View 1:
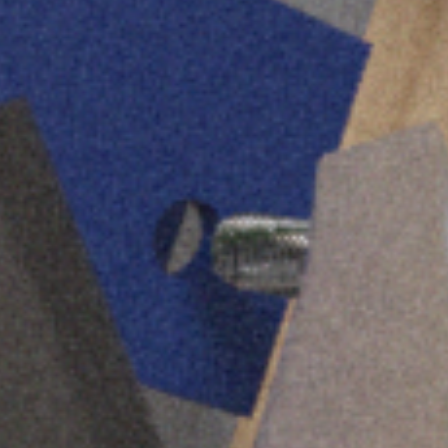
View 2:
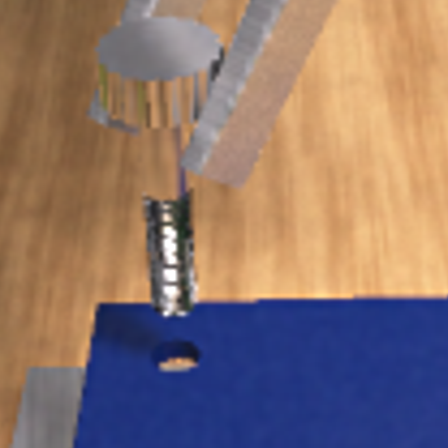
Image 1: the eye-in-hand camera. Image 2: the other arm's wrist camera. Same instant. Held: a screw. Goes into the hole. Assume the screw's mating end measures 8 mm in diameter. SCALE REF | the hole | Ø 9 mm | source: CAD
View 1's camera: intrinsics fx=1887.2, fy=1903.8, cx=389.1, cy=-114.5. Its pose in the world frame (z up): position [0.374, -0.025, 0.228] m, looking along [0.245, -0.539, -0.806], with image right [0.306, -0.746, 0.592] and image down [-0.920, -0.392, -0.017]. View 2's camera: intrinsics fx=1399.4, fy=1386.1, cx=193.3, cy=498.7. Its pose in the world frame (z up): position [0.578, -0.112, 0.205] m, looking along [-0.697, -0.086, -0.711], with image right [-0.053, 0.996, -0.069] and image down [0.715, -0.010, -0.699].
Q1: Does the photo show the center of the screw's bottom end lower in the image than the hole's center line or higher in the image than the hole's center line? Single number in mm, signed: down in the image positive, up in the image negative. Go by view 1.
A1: -0.4

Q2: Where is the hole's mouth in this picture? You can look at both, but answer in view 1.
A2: [187, 239]

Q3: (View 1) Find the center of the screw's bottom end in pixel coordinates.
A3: [240, 248]

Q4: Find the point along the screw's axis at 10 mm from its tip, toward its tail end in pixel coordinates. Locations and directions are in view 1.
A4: [290, 257]

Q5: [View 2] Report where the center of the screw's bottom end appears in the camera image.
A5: [173, 304]

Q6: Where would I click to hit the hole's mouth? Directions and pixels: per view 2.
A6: [175, 355]

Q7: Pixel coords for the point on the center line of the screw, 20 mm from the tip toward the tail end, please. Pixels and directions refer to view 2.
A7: [168, 210]

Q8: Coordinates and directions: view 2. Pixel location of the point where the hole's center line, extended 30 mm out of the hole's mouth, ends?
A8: [161, 216]

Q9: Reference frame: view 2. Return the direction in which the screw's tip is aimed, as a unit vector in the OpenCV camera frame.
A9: [0.04, 0.68, 0.74]

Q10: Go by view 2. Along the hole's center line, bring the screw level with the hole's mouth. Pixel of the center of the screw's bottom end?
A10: [179, 356]

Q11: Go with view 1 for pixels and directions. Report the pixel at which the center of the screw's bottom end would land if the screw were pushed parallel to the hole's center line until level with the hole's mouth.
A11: [184, 233]
